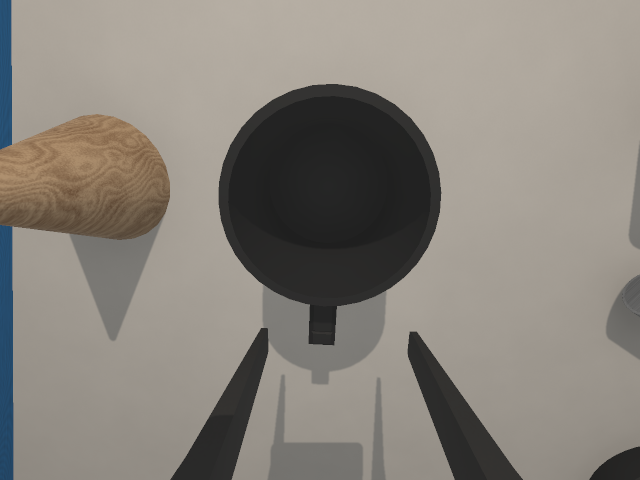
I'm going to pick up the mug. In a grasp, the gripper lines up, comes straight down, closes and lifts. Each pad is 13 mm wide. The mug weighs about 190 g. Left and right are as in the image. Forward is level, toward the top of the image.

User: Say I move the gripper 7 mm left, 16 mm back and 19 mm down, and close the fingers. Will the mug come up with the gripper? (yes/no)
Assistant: no

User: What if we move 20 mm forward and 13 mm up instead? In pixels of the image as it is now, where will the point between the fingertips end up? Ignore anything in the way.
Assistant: (340, 315)

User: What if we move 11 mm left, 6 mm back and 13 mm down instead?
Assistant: (314, 334)

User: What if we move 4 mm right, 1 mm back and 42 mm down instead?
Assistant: (342, 297)

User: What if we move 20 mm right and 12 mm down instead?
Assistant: (378, 325)
